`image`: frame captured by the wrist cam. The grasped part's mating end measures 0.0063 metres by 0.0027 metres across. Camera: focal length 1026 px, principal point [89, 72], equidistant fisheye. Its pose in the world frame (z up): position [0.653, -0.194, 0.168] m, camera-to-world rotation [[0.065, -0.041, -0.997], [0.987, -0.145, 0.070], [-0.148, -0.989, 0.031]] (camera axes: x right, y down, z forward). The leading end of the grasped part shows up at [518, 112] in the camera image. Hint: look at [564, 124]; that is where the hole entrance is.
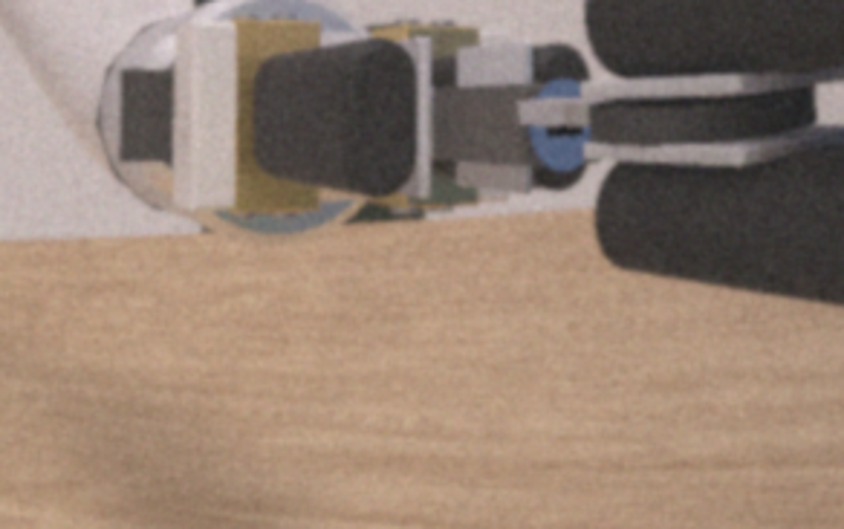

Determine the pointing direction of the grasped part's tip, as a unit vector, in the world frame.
[-0.98, -0.18, 0.04]

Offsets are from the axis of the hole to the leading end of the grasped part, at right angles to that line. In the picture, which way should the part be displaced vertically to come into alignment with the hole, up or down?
Down

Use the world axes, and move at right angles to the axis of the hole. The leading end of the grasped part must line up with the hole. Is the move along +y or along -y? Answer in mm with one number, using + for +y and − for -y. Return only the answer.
8.4

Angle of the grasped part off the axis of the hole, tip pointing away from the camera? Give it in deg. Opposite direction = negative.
0

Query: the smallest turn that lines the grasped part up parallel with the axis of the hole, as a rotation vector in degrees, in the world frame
[0, 0, 0]

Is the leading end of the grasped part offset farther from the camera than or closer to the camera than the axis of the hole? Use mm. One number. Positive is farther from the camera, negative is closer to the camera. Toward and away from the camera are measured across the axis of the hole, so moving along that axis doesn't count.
-8.9

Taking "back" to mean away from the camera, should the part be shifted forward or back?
back

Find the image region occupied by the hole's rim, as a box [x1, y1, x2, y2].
[545, 112, 583, 137]

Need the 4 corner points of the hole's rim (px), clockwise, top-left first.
[545, 112], [583, 112], [583, 136], [545, 137]

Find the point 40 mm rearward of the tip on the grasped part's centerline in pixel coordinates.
[757, 112]

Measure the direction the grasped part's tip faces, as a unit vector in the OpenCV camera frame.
[-0.24, 0.03, 0.97]

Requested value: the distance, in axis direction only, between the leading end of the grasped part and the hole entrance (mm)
1.0 mm

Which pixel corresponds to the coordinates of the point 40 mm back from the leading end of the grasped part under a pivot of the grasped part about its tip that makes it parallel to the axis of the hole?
[756, 110]

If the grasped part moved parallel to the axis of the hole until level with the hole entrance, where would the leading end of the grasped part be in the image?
[513, 112]
